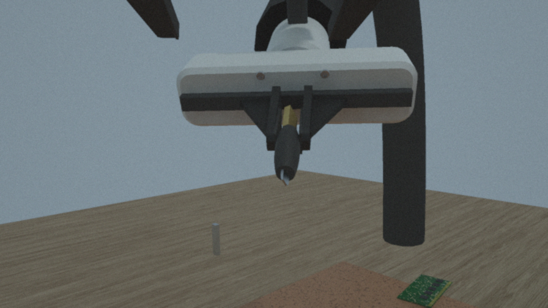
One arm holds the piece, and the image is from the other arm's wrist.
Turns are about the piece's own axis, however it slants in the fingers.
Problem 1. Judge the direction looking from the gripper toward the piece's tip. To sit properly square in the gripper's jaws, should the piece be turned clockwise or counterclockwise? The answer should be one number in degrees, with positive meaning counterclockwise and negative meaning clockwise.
24

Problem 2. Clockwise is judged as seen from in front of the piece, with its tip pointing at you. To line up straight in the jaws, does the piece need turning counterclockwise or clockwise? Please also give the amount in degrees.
clockwise, 24 deg
